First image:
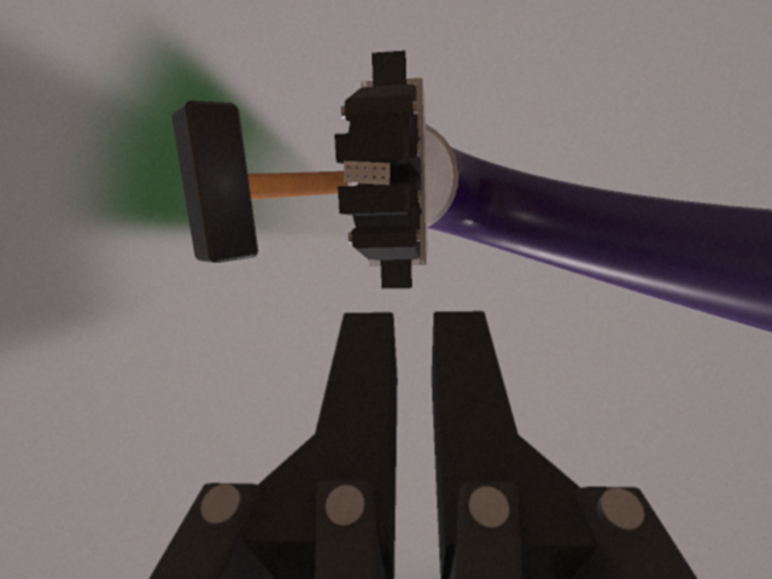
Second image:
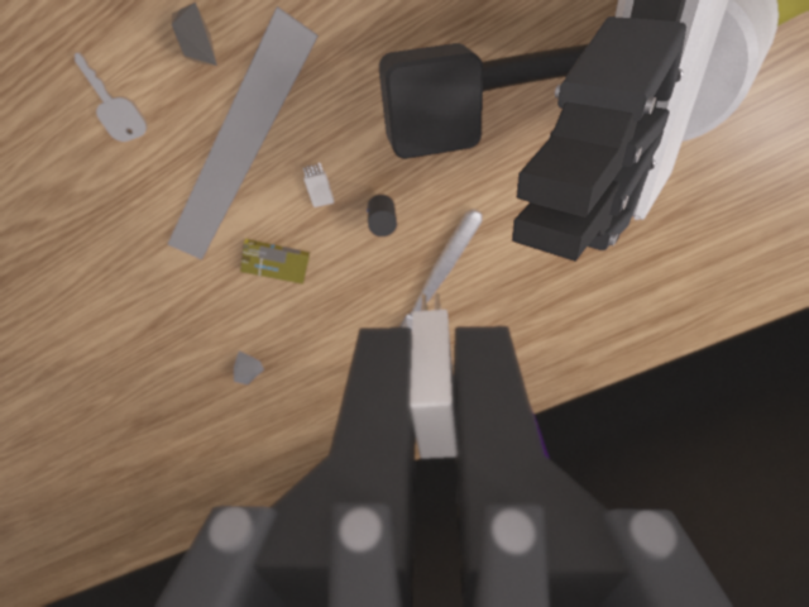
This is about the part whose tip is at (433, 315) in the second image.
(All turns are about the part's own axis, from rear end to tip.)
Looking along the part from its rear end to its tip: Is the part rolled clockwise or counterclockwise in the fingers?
Counterclockwise
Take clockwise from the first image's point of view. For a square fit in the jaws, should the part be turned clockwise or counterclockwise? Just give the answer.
Counterclockwise
